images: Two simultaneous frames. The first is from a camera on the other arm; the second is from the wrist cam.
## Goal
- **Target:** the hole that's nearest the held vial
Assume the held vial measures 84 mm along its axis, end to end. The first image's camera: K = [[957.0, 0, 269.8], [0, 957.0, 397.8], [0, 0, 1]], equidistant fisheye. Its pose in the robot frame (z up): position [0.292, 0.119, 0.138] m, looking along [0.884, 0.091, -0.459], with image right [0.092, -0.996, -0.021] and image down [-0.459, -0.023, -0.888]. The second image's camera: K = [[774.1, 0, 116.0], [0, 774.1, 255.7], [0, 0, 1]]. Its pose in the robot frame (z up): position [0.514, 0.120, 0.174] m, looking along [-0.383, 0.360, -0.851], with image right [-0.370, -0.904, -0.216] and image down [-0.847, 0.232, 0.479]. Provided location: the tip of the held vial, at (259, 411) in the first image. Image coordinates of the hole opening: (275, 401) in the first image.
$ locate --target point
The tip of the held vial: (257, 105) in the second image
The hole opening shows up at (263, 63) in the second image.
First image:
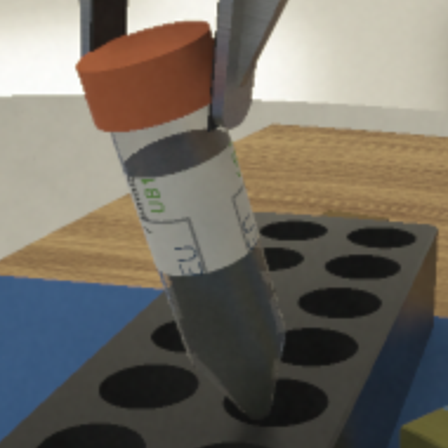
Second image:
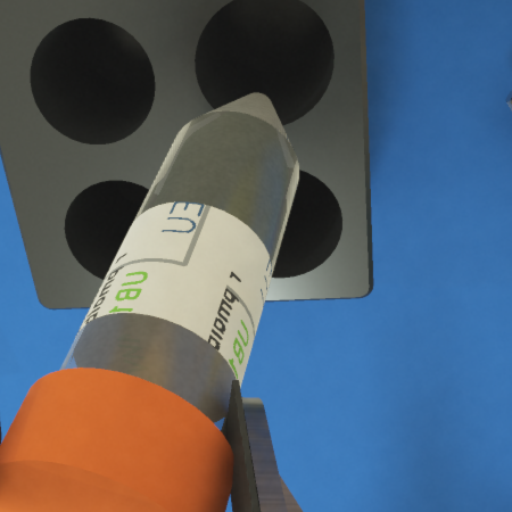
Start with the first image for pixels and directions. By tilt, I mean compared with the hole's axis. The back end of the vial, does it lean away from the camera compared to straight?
No
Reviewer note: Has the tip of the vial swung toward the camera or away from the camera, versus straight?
The tip has swung 9° away from the camera.
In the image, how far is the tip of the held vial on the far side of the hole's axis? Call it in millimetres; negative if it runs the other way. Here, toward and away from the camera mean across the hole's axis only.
-6.3
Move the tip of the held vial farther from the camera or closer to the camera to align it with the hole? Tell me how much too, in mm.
Farther, 6.3 mm
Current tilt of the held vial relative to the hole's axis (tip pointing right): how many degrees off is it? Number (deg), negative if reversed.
13
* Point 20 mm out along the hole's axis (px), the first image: (274, 319)
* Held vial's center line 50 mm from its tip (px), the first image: (194, 210)
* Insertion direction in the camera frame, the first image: [0.02, 0.89, 0.46]
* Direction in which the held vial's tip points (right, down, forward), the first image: [0.24, 0.78, 0.58]
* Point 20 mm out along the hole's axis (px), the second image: (255, 98)
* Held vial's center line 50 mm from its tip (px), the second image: (180, 302)
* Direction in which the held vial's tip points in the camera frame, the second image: [0.33, -0.66, 0.68]
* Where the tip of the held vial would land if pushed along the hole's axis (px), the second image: (257, 104)
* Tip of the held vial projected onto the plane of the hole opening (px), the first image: (259, 415)
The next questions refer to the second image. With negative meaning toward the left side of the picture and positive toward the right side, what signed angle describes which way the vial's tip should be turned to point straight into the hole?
-6°
